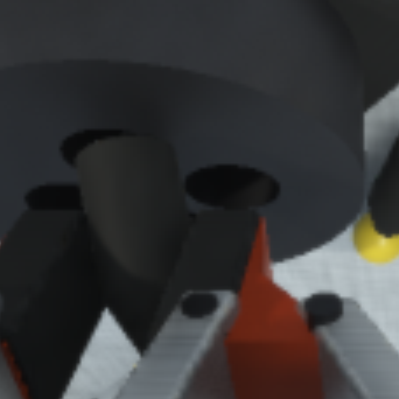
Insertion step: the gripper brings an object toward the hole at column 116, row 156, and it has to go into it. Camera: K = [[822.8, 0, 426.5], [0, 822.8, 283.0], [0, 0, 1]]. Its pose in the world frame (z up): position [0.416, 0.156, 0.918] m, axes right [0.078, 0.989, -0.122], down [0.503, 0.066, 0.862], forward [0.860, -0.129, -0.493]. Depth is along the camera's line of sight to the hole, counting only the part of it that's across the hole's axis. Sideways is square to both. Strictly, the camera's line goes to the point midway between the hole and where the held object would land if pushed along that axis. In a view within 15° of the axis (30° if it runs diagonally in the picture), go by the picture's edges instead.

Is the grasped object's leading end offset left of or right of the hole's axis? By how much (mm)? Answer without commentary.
Right, 1.3 mm

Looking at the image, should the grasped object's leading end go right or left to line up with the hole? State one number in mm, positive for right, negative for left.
-1.3

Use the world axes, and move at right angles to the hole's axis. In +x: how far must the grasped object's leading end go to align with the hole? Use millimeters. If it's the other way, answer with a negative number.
6.2

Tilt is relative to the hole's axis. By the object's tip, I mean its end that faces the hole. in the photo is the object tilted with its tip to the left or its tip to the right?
left

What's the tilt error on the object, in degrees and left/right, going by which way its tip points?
14° left

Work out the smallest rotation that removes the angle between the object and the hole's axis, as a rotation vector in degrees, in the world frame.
[11, -11, 0]

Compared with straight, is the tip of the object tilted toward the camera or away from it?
The tip is tilted 5° toward the camera.

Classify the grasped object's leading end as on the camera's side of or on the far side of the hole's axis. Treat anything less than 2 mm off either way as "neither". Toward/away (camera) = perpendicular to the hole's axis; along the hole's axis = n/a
Camera's side

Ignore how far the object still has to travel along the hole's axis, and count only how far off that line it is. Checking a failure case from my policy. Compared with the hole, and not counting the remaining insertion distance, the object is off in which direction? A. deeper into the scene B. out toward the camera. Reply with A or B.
B

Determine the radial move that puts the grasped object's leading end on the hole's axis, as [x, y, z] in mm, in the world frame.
[6.2, -4.5, -0.2]
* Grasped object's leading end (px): (125, 154)
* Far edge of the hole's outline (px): (114, 180)
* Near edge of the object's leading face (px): (128, 134)
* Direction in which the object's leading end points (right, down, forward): [-0.25, -0.95, 0.19]
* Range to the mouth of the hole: 14.4 cm
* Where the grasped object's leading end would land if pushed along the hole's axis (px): (127, 133)
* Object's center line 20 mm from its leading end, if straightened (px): (115, 275)
